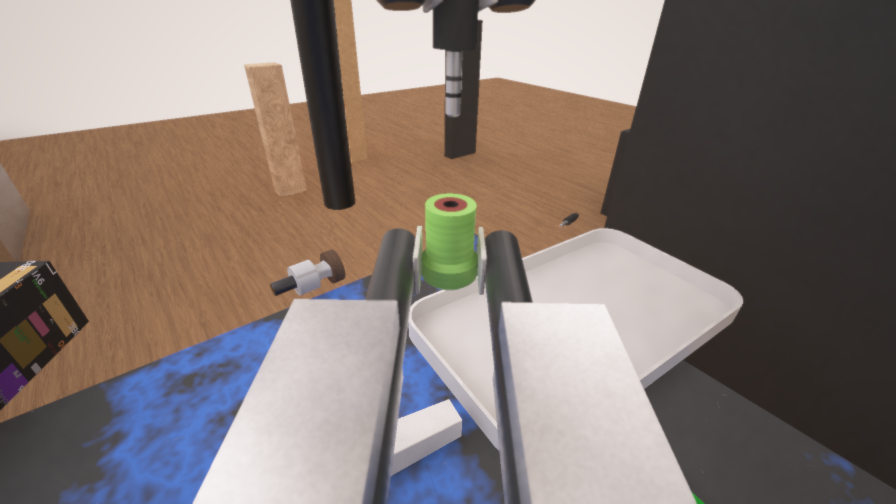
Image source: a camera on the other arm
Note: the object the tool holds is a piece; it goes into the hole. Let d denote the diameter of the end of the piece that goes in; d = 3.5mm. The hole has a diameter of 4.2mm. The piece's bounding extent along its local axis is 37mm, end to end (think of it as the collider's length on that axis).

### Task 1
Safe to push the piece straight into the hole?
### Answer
Yes. It's lined up and straight, so push it straight in.
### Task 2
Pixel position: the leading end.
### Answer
x=452, y=115
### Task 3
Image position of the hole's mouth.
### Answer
x=450, y=204
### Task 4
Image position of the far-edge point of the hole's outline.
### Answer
x=450, y=200
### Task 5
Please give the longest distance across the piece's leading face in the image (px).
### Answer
10 px
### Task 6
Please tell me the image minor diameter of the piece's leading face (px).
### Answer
3 px
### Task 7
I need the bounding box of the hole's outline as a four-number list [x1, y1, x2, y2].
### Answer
[442, 200, 458, 207]
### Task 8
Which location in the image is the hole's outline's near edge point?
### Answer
x=450, y=207
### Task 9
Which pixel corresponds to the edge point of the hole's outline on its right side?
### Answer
x=458, y=204
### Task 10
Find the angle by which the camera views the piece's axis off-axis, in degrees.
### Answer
77 degrees
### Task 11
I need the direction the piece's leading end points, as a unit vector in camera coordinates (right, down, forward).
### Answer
[-0.02, 0.84, 0.54]
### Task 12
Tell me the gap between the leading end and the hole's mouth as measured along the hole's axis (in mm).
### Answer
23.0 mm
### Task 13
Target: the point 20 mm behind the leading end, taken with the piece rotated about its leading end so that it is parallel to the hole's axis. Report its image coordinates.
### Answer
x=454, y=15
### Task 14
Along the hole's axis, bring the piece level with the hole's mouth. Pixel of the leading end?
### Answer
x=451, y=204
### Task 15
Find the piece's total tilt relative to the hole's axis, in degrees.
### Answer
1 degree
